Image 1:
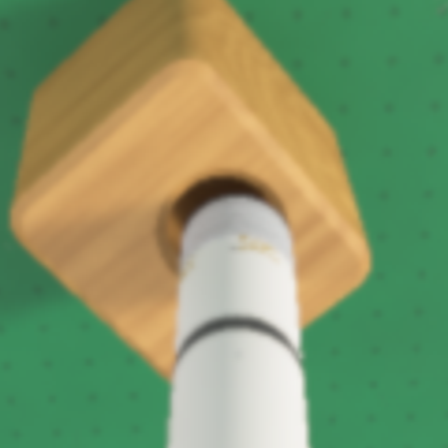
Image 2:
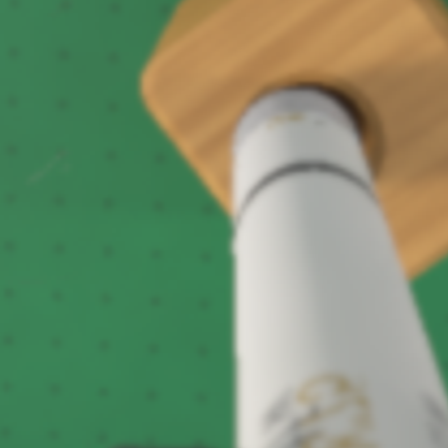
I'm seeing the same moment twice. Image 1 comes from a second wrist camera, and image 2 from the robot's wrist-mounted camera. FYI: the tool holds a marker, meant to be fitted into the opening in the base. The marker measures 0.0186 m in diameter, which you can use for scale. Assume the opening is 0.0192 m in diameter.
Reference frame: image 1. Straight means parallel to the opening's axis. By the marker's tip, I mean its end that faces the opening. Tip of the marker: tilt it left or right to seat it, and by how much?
Left by 3.1°
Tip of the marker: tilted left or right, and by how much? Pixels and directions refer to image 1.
Right by 3.1°
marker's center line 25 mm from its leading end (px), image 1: (237, 319)
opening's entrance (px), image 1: (222, 232)
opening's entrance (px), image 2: (309, 145)
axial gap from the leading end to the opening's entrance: 4.6 mm
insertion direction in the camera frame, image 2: [0.05, -0.14, 0.99]
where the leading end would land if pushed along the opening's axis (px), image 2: (295, 140)
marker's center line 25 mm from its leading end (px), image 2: (303, 197)
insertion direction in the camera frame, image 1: [-0.07, -0.63, 0.78]
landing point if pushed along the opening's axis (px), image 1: (235, 235)
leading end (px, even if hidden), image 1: (237, 247)
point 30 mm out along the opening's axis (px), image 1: (231, 317)
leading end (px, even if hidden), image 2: (295, 148)
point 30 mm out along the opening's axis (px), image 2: (310, 203)
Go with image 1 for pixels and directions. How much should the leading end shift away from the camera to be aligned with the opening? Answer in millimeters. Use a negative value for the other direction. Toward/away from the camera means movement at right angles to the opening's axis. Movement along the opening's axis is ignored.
-0.8
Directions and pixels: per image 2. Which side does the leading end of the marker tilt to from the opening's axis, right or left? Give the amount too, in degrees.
3.1° left
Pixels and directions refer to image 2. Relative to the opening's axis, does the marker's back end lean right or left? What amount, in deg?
3.1° right
